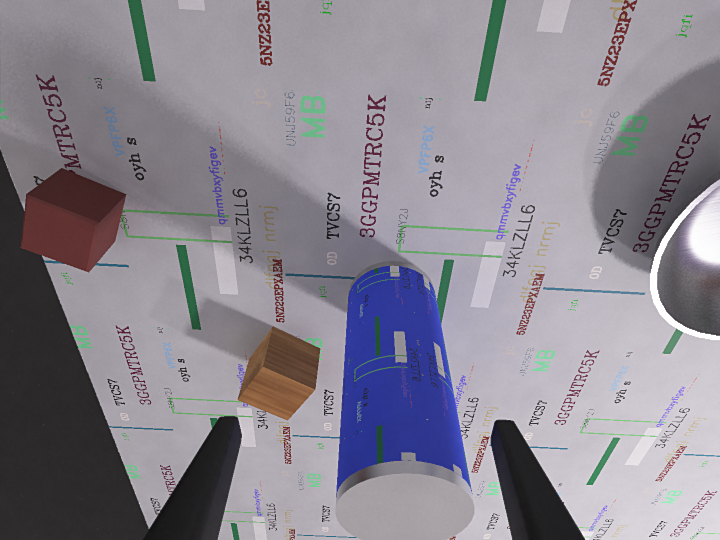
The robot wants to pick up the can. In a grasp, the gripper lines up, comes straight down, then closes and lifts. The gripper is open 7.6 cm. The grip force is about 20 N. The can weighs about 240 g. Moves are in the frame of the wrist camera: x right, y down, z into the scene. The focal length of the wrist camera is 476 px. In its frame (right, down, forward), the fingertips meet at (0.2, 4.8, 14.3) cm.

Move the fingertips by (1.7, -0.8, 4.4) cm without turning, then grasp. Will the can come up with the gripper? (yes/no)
no

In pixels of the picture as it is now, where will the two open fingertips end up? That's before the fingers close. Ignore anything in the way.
(311, 368) and (504, 370)
